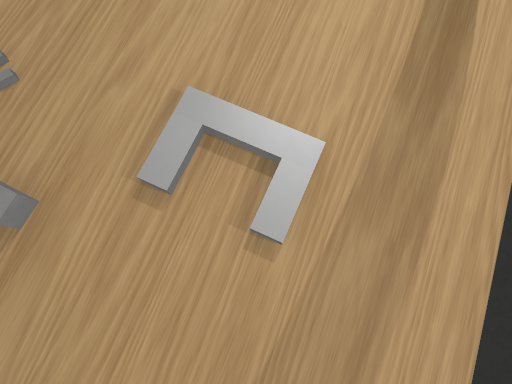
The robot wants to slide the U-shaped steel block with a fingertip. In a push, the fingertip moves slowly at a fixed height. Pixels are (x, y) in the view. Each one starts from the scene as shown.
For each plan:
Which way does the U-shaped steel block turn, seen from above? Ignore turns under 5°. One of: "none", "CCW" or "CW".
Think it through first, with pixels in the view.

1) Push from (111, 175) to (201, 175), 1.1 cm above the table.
Center of mass: (237, 153)
Looking along the push, its line passes 2.2 cm right of the center of mass.
Pushing on the right turns it counterclockwise.
Answer: CCW

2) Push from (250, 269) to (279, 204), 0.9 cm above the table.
Center of mass: (237, 153)
Looking along the push, its line passes 5.3 cm right of the center of mass.
Pushing on the right turns it counterclockwise.
Answer: CCW

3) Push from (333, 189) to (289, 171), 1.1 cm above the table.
Center of mass: (237, 153)
Looking along the push, its line passes 0.2 cm right of the center of mass.
That leaves almost no lever to turn it.
Answer: none

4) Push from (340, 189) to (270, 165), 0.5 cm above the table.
Center of mass: (237, 153)
Looking along the push, its line passes 0.1 cm right of the center of mass.
That leaves almost no lever to turn it.
Answer: none

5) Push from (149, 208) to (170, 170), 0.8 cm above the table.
Center of mass: (237, 153)
Looking along the push, its line passes 4.7 cm left of the center of mass.
Pushing on the left turns it clockwise.
Answer: CW

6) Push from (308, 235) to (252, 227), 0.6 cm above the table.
Center of mass: (237, 153)
Looking along the push, its line passes 6.4 cm left of the center of mass.
Pushing on the left turns it clockwise.
Answer: CW
